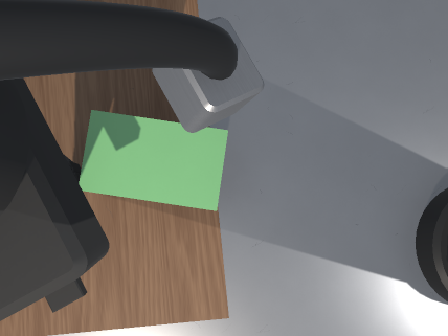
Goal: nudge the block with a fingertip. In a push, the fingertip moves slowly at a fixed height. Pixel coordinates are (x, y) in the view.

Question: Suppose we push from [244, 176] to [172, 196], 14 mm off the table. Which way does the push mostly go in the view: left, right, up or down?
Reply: left

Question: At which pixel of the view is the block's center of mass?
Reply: [156, 164]

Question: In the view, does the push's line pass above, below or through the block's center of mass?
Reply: Below it

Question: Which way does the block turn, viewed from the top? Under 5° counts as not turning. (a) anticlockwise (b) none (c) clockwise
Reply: c
